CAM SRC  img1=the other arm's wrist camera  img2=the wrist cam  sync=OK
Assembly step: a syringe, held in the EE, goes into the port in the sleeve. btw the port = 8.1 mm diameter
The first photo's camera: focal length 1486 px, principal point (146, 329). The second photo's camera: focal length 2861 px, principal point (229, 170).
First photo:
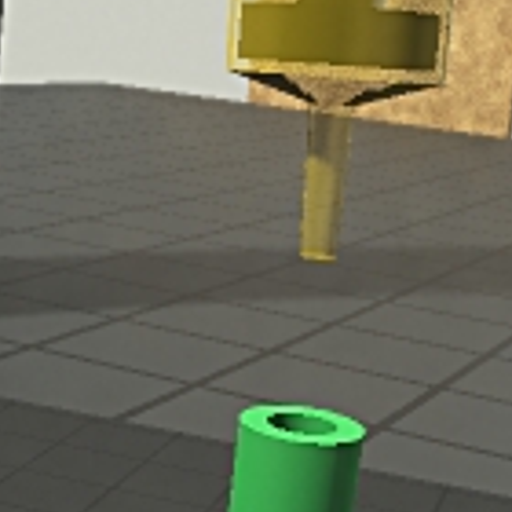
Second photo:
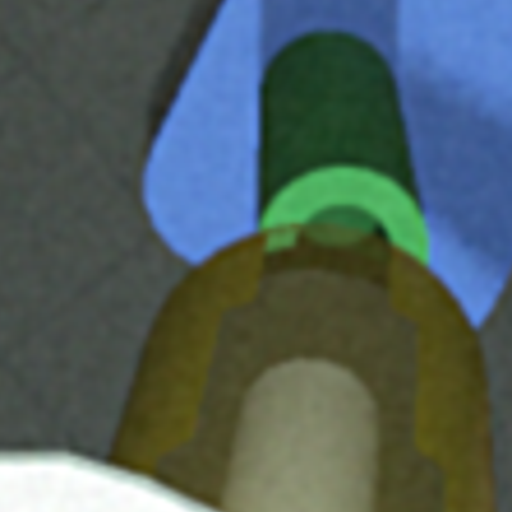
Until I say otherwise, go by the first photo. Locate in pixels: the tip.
(318, 256)
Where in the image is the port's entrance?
(302, 423)
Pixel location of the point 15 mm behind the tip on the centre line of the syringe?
(330, 121)
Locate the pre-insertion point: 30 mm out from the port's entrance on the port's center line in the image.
(335, 160)
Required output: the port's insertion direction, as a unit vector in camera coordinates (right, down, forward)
[-0.10, 0.97, 0.23]
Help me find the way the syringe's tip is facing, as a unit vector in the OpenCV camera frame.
[-0.07, 0.98, 0.18]
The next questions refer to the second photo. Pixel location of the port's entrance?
(342, 252)
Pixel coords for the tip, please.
(323, 309)
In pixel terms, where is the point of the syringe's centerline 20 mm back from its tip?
(312, 395)
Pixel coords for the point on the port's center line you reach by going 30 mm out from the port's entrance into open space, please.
(353, 367)
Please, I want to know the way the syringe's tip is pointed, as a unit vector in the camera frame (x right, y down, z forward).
[0.07, -0.24, 0.97]
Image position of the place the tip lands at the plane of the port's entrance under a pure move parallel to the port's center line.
(318, 242)
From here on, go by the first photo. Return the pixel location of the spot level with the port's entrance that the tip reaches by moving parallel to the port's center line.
(297, 418)
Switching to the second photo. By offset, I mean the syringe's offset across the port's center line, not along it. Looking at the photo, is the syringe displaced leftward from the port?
Yes
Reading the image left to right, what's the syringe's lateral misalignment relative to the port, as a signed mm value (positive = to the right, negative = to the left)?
-2 mm
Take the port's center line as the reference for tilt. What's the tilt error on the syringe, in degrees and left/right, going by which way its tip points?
3° right
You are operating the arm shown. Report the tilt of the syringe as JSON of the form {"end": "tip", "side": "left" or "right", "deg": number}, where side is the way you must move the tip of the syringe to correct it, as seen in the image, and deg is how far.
{"end": "tip", "side": "left", "deg": 3}
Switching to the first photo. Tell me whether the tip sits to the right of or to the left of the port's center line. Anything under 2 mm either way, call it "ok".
ok
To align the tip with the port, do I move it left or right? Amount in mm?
right, 1 mm
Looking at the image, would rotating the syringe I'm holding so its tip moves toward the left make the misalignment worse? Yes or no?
No
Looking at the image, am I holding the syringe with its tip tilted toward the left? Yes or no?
No
